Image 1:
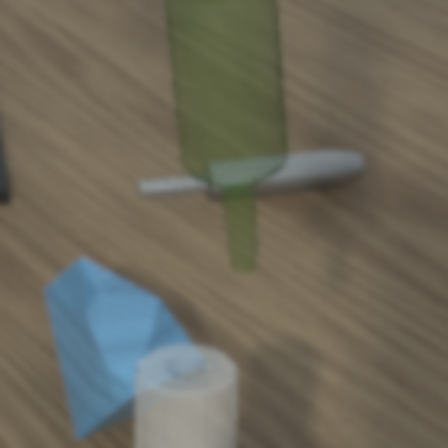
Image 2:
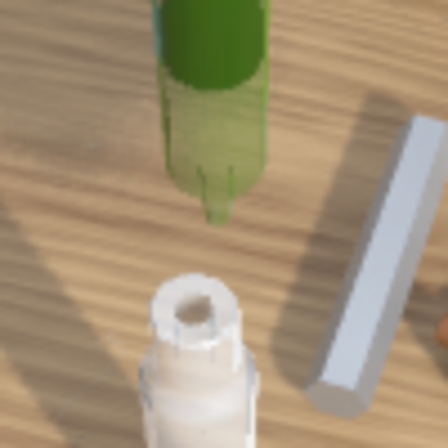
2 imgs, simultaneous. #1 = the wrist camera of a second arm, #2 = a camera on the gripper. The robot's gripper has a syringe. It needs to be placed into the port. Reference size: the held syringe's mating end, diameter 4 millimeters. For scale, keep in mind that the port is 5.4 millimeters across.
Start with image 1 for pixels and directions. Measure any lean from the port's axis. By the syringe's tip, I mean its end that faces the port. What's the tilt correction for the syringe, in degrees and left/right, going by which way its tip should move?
5° left

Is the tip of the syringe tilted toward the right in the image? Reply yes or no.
yes

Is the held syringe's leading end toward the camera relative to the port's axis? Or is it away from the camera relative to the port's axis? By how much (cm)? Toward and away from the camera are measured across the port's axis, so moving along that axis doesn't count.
Away, 0.3 cm

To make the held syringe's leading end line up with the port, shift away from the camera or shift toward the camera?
Toward

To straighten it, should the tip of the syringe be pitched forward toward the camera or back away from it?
The tip should be pitched forward toward the camera.

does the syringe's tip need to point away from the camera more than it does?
no

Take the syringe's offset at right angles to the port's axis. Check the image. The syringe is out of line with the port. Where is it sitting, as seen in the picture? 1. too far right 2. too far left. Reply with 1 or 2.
1

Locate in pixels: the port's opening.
[186, 367]

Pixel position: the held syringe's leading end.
[244, 265]

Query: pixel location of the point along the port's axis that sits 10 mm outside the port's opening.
[187, 292]

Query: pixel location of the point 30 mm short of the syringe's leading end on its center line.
[224, 38]

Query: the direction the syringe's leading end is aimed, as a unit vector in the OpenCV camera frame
[0.10, 0.87, 0.48]

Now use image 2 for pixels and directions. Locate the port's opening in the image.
[193, 308]

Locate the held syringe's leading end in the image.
[217, 215]

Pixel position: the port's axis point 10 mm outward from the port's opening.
[191, 266]

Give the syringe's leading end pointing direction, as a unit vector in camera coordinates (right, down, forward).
[0.00, 0.44, 0.90]

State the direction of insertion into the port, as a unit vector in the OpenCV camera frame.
[0.00, 0.57, 0.82]

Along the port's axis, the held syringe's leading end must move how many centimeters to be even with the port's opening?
1.2 cm

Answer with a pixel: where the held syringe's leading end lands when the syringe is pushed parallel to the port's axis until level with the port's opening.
[219, 270]

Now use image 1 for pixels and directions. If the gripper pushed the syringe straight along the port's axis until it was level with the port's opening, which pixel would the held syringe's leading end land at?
[242, 357]

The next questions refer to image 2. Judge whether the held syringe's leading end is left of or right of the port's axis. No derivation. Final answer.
Right

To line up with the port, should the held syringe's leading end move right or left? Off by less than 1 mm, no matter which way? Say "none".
Left
